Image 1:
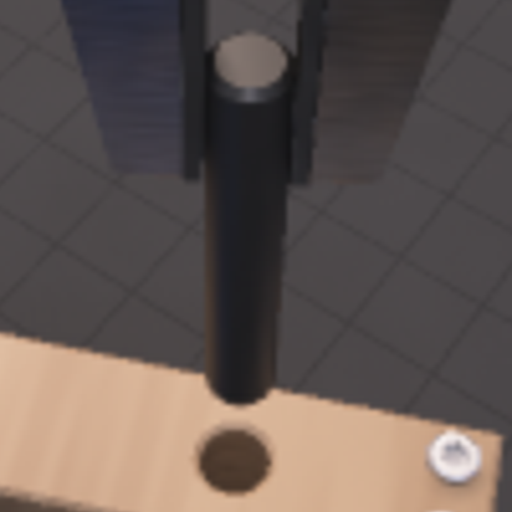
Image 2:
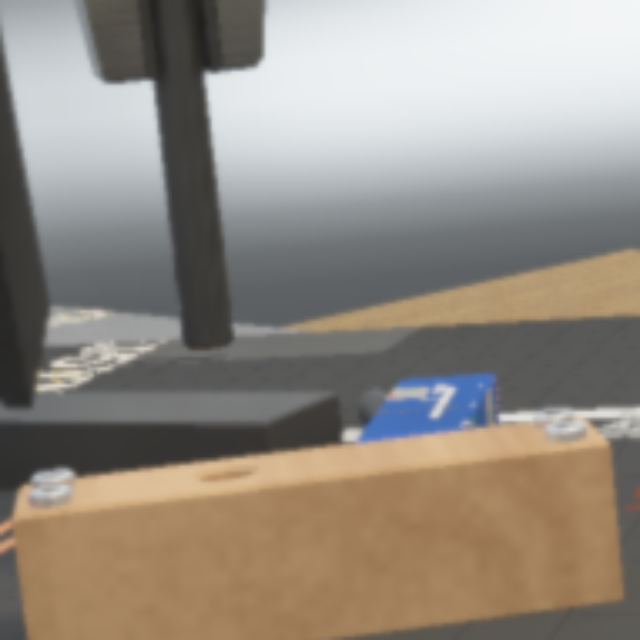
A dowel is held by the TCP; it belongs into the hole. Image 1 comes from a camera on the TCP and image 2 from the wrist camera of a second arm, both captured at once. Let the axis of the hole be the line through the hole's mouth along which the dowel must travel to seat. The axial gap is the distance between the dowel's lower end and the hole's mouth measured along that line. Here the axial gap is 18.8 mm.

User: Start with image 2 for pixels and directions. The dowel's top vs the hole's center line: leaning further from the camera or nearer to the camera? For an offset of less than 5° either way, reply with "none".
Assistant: none
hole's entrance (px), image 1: (235, 458)
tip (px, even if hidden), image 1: (240, 379)
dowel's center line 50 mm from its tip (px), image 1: (249, 76)
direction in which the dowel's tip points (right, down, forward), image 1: [-0.02, 0.62, 0.79]
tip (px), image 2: (209, 346)
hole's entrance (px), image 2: (225, 473)
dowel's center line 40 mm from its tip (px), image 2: (177, 68)
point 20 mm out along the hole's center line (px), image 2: (209, 338)
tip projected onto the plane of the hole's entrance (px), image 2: (224, 473)
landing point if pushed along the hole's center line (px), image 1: (236, 459)
